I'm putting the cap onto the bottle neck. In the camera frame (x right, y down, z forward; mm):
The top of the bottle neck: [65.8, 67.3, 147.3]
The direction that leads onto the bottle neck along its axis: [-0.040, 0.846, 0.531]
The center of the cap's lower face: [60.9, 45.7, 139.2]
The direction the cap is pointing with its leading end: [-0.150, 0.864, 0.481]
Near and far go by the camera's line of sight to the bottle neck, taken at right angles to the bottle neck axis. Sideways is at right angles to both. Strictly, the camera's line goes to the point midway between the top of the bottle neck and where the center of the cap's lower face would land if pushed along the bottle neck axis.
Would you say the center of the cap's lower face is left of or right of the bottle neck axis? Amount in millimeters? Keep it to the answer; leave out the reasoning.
7.4 mm left

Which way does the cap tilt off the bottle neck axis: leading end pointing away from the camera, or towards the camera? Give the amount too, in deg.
6° towards

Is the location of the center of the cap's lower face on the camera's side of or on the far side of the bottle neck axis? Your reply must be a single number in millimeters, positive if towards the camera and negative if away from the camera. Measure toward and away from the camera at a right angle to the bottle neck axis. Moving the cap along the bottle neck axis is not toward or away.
-0.1

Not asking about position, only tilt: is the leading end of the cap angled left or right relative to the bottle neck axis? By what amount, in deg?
3° left
